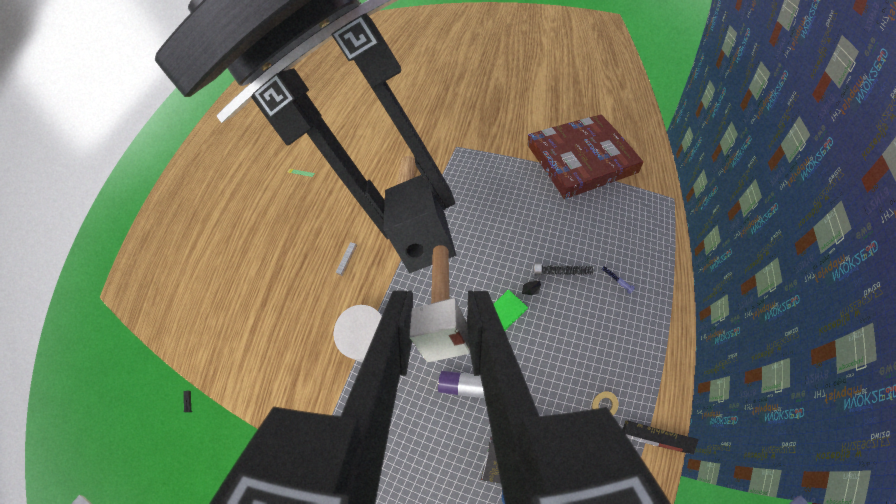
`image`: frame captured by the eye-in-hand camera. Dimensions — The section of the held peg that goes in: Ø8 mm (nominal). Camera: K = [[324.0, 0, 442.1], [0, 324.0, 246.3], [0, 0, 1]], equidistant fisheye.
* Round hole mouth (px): (415, 251)
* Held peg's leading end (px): (440, 251)
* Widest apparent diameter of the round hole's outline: 17 px
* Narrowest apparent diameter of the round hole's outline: 14 px
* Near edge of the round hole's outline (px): (414, 244)
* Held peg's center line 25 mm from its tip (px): (440, 284)
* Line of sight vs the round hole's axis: 37°
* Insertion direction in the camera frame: [-0.13, -0.59, 0.80]
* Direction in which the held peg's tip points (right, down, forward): [0.00, -0.59, 0.81]
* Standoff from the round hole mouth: 10.2 mm
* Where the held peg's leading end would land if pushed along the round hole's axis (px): (438, 240)
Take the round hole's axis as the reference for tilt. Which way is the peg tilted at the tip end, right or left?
Right
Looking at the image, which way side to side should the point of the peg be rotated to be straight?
Left
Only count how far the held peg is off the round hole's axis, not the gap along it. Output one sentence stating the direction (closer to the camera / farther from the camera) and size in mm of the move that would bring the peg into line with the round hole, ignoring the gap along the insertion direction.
Move it 5.1 mm farther from the camera.
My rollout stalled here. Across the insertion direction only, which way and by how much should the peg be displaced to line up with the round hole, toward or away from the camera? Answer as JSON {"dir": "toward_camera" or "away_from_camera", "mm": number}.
{"dir": "away_from_camera", "mm": 5.1}
